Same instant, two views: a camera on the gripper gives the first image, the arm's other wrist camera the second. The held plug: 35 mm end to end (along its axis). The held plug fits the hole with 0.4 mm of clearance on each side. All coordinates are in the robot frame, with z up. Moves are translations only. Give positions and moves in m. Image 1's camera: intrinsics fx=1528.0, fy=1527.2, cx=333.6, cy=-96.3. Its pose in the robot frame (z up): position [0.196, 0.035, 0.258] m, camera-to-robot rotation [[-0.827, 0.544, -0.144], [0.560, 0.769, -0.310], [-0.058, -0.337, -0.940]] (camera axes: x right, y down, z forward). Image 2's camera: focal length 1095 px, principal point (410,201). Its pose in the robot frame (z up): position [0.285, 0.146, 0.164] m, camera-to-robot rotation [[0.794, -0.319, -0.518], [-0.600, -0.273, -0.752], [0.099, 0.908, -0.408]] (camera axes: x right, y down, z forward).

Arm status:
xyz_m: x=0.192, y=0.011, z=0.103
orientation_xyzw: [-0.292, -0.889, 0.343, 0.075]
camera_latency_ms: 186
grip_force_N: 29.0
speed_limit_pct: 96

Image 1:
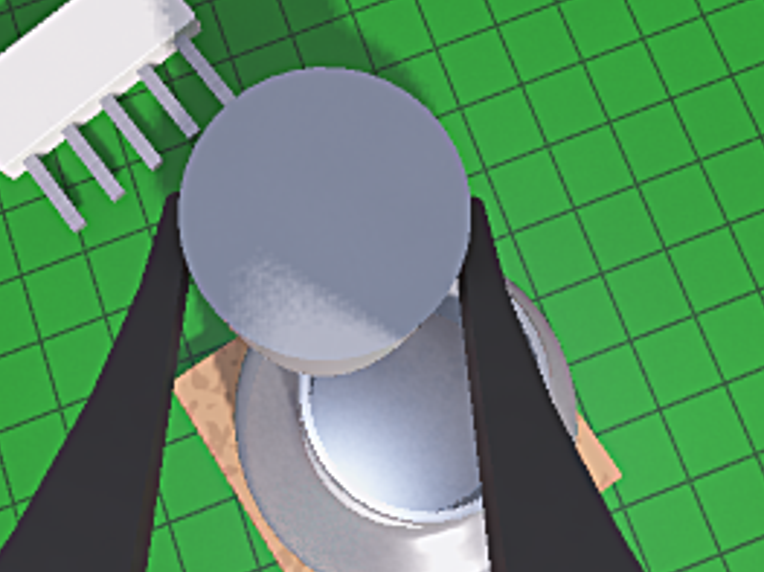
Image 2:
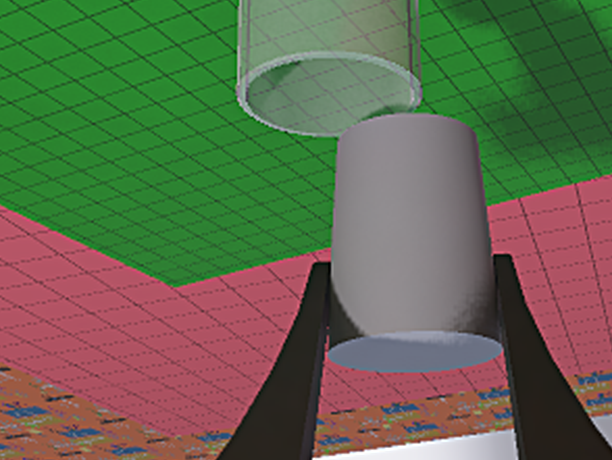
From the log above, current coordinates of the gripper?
x=0.192, y=0.011, z=0.103
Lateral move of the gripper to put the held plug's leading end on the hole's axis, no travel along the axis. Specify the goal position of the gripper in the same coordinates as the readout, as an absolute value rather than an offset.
x=0.190, y=0.028, z=0.103
